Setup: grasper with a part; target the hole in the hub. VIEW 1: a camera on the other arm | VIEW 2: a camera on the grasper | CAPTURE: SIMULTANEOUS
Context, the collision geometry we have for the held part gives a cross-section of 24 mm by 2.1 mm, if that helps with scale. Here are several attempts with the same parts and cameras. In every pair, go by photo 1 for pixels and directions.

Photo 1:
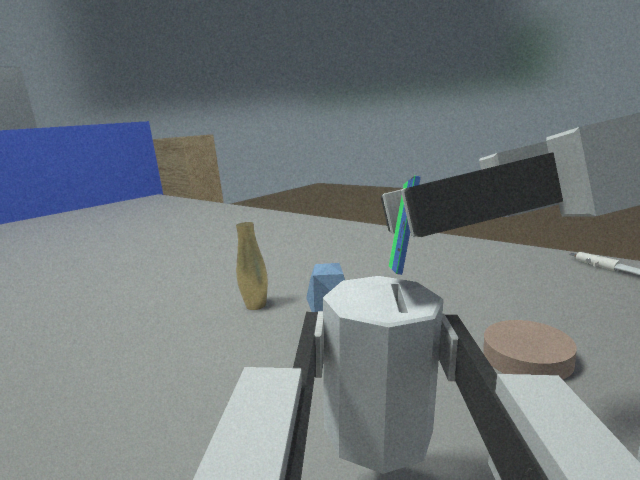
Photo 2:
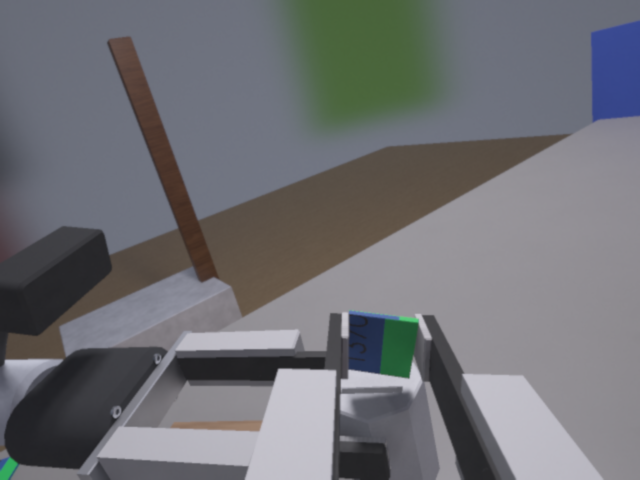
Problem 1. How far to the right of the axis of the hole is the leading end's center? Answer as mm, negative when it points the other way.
-1.9
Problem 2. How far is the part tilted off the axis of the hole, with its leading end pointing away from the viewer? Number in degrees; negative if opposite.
-15
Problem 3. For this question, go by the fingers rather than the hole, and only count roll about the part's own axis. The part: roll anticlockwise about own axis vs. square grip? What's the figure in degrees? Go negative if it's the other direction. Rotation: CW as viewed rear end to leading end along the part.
-8
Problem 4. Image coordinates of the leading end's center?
x=394, y=270
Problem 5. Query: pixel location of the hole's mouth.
x=399, y=296
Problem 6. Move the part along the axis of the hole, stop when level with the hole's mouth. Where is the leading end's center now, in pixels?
x=393, y=291

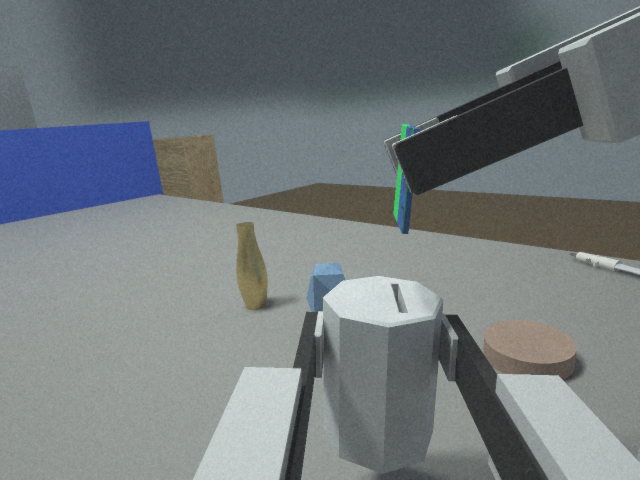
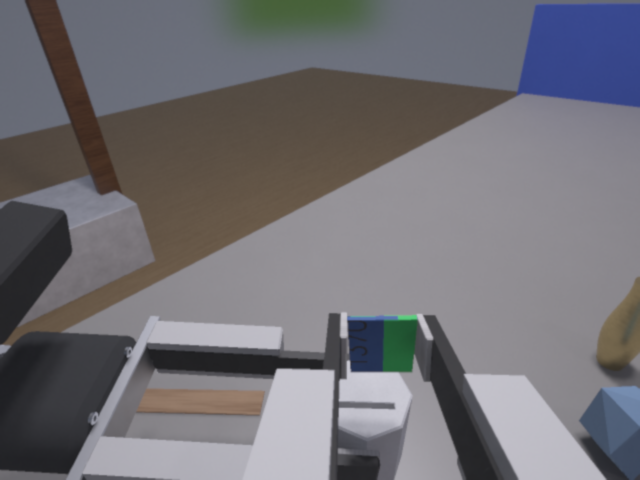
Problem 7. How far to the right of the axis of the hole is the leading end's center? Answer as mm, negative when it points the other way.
-0.7
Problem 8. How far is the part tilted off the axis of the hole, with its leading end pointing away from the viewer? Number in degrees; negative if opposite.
3
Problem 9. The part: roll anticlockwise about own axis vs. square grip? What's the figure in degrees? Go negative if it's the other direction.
0
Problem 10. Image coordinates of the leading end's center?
x=400, y=223
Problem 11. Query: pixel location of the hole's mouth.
x=399, y=296
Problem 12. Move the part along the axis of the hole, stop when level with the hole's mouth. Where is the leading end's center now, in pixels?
x=397, y=290

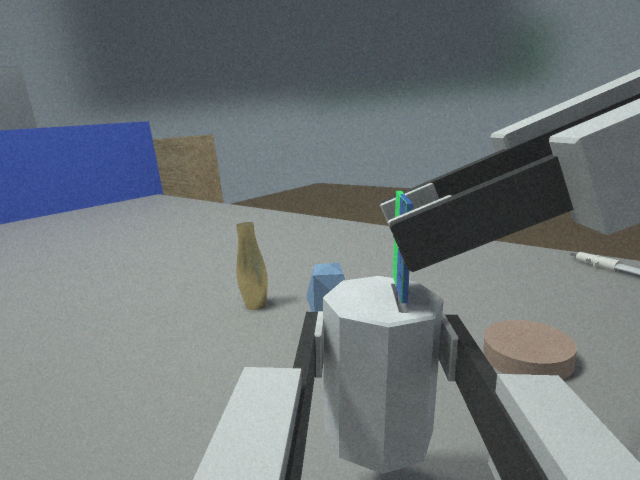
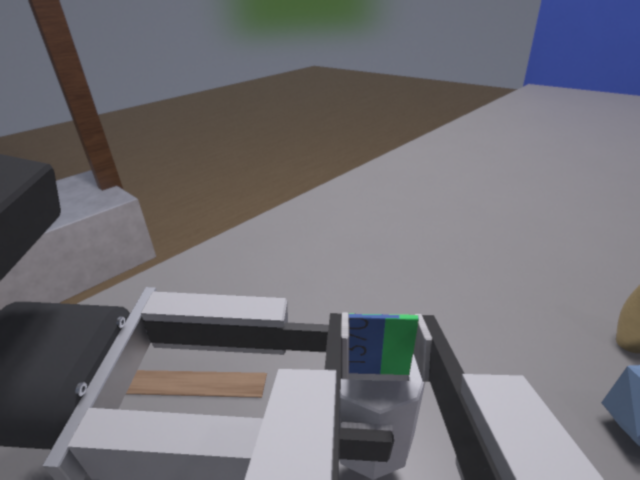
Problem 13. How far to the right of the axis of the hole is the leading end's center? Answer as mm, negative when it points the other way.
0.0
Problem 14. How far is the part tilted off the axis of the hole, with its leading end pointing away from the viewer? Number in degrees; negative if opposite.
0
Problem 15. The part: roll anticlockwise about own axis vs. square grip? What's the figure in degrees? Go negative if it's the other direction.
0
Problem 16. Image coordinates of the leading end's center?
x=399, y=288
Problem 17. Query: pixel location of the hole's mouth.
x=399, y=296
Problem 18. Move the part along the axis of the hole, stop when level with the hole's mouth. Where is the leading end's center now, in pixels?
x=399, y=296

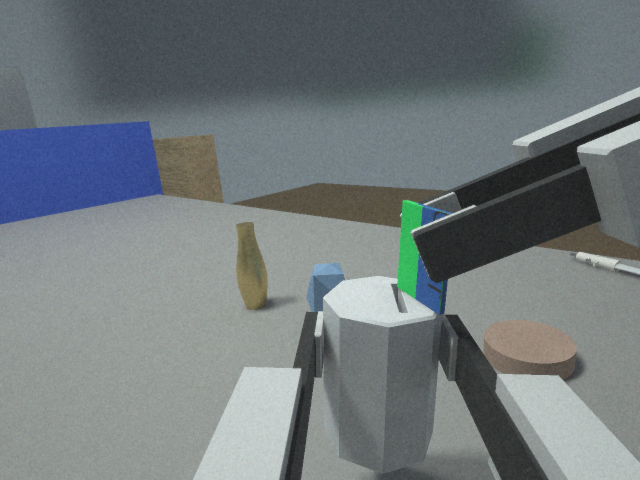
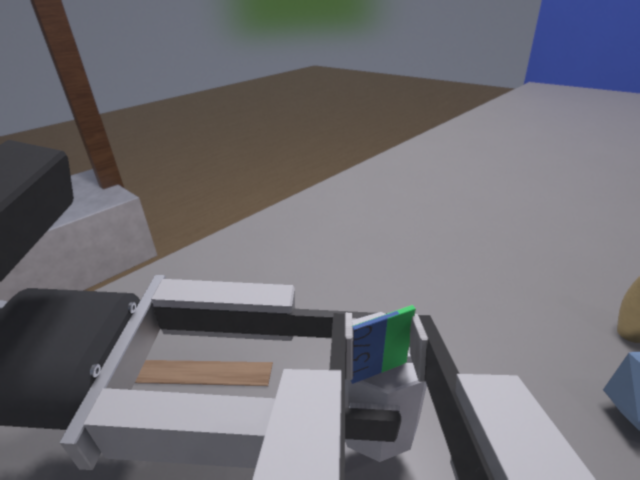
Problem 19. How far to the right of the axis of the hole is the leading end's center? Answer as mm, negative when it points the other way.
6.6
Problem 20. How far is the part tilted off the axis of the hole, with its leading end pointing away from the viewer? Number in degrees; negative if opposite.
-1
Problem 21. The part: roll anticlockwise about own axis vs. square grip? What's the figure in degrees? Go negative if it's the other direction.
25
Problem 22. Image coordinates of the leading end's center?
x=418, y=299
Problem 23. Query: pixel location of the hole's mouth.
x=399, y=296
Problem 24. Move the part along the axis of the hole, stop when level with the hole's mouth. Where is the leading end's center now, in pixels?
x=418, y=300

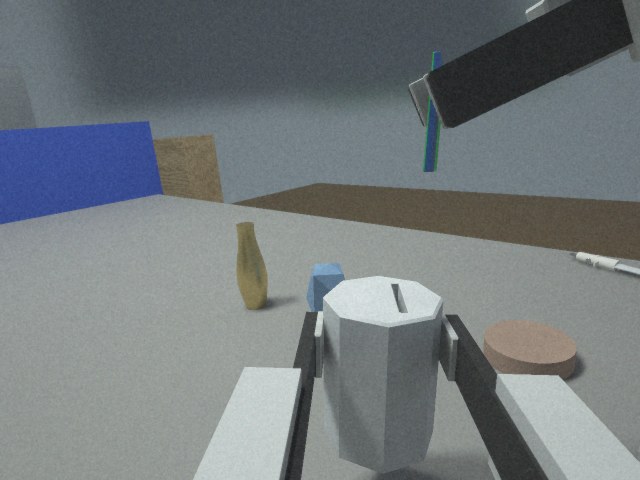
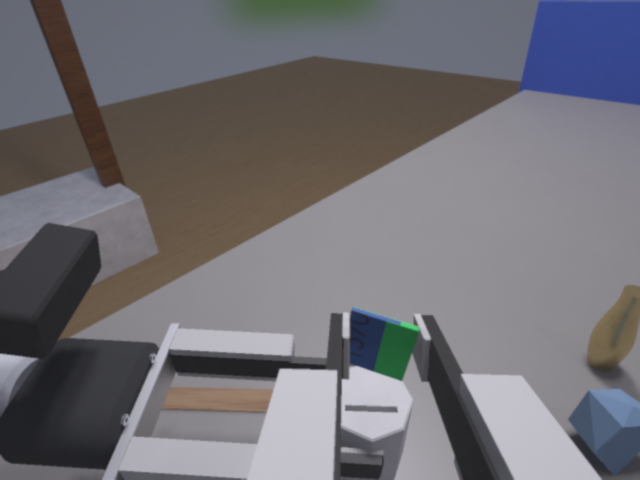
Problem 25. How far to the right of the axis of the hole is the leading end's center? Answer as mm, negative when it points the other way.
7.7
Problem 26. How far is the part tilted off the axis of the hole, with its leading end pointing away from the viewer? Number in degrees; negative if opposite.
-5
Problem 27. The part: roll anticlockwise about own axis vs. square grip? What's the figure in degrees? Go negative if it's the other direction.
-17
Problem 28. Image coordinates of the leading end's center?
x=430, y=171
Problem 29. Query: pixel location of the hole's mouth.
x=399, y=296
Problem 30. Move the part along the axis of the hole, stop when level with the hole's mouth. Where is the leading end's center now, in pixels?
x=422, y=298
